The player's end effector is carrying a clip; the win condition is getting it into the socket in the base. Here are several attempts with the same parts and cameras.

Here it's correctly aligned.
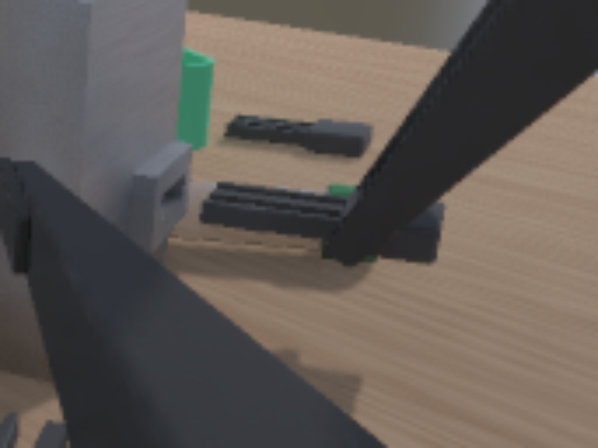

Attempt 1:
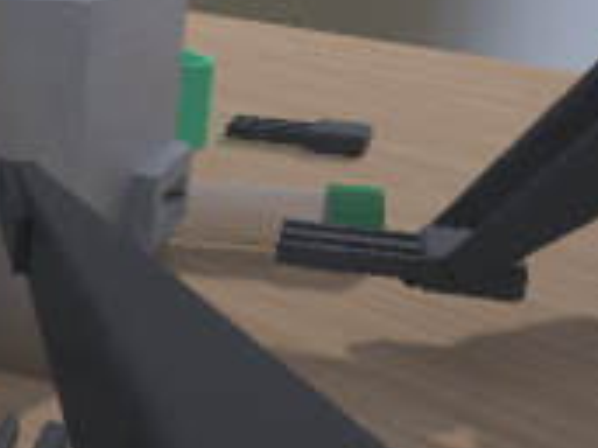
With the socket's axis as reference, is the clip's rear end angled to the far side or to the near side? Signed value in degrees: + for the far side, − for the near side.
5
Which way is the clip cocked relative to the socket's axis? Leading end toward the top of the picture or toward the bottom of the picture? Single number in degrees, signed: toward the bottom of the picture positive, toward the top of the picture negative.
2
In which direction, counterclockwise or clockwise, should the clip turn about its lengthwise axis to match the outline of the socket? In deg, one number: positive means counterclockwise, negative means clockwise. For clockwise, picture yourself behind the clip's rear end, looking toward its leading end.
0
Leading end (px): (279, 240)
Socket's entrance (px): (173, 196)
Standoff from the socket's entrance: 0.0254 m

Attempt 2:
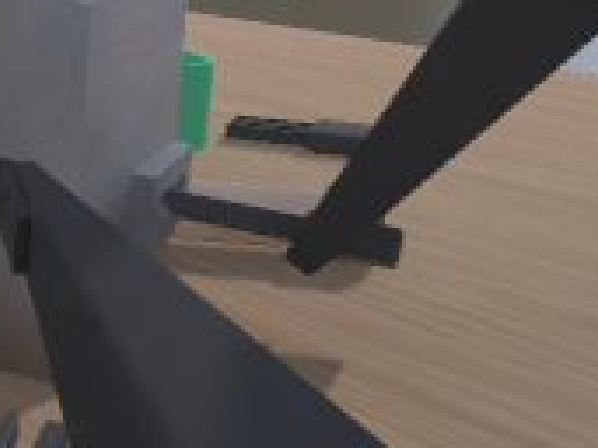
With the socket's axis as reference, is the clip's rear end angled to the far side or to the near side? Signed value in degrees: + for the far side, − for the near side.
1
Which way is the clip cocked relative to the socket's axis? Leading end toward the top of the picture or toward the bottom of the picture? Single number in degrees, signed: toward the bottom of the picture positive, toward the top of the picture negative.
-4
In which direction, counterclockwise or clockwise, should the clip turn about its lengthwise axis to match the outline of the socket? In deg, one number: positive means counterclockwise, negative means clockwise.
21
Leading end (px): (175, 203)
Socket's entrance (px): (173, 196)
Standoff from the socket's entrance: 0.0015 m

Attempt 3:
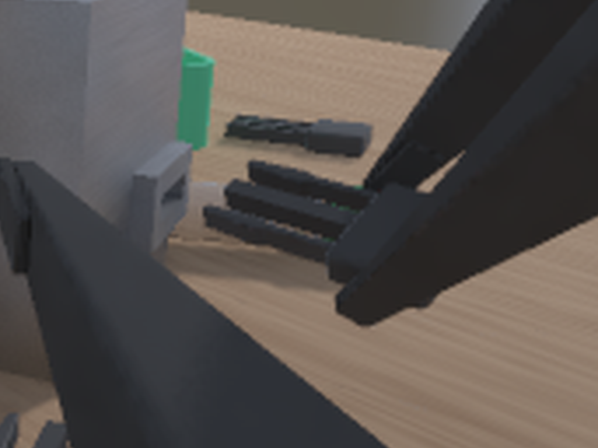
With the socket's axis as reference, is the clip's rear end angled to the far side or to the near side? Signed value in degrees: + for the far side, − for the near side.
-20
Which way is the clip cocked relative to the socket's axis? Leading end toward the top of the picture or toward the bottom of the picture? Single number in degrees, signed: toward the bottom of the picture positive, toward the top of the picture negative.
-8
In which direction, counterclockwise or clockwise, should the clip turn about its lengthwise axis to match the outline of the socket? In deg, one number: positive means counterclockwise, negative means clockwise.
-26
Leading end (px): (228, 192)
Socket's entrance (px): (173, 196)
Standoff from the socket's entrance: 0.0159 m

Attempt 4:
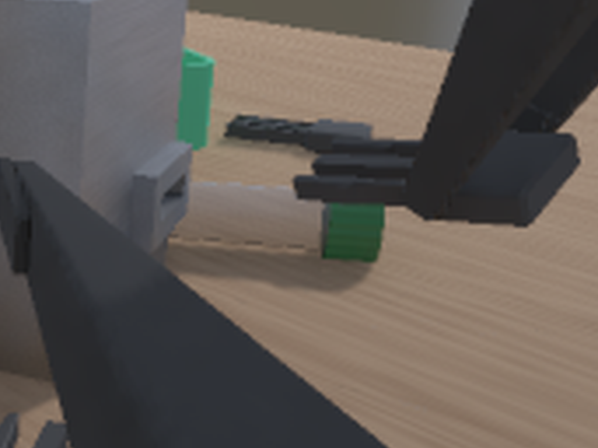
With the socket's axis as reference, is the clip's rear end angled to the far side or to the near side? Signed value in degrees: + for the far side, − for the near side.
-25
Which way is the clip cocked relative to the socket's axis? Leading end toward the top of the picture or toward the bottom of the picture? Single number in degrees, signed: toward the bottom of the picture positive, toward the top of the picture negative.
3
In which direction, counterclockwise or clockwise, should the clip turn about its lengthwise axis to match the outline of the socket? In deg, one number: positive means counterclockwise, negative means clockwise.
-17
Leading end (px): (316, 168)
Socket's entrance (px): (173, 196)
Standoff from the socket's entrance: 0.0317 m
